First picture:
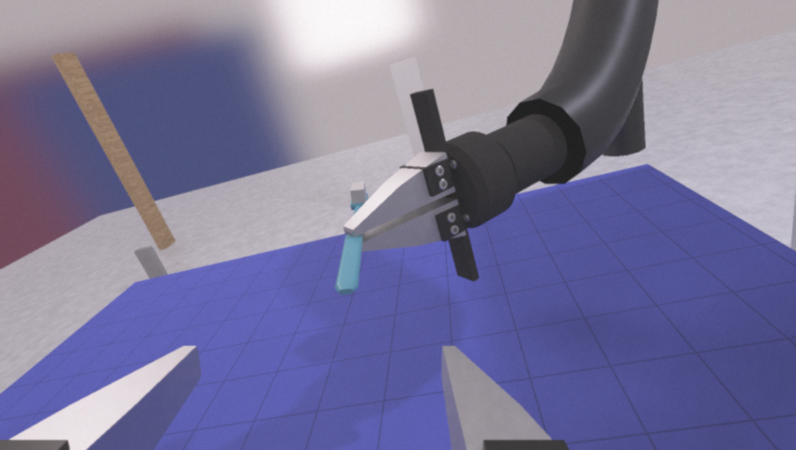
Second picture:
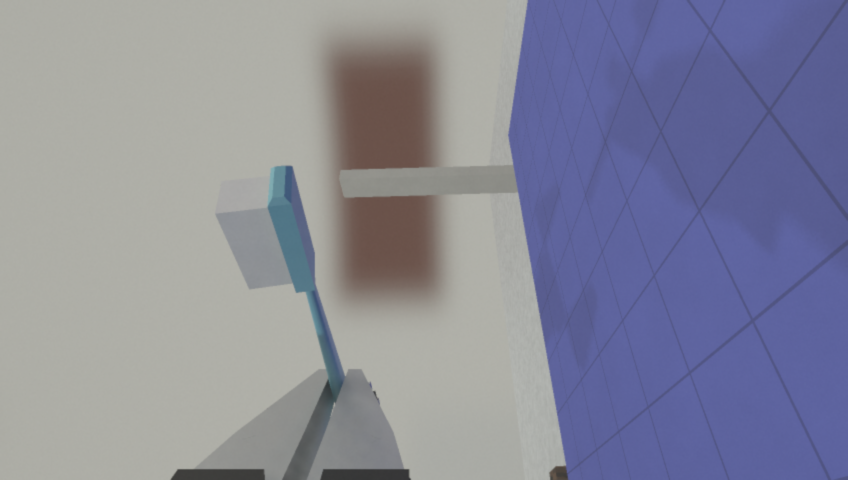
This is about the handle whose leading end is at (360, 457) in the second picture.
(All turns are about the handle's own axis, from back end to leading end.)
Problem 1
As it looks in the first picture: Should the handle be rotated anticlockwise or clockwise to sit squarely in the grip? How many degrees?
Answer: Anticlockwise, 10 degrees
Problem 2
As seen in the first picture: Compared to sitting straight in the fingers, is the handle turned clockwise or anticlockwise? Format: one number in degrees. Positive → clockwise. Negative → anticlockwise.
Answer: 10
